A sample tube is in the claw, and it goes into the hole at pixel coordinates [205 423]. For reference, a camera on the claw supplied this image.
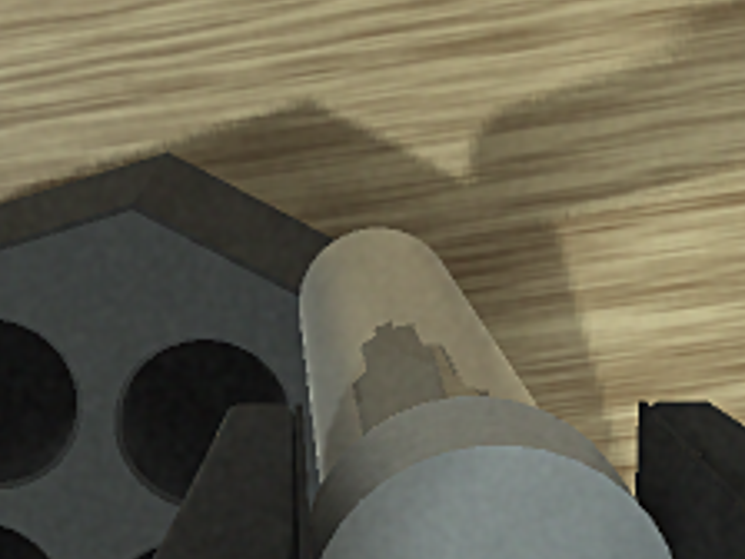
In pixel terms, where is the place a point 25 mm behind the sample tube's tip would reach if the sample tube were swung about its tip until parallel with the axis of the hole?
(389, 347)

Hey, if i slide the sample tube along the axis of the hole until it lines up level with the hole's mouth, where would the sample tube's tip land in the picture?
(372, 291)

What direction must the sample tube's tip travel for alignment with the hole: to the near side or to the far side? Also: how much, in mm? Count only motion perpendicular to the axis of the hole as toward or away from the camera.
19.5 mm to the far side

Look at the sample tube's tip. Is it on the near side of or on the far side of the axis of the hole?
near side

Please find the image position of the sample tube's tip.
(375, 302)

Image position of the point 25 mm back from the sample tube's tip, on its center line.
(392, 347)

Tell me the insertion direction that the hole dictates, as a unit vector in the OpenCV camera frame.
[0.04, -0.20, 0.98]

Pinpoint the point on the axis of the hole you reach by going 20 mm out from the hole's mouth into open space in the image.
(197, 469)

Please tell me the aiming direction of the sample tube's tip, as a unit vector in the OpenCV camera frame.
[0.02, -0.20, 0.98]

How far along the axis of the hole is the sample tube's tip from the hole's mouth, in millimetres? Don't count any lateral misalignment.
7.3 mm

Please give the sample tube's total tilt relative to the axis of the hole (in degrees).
0.8
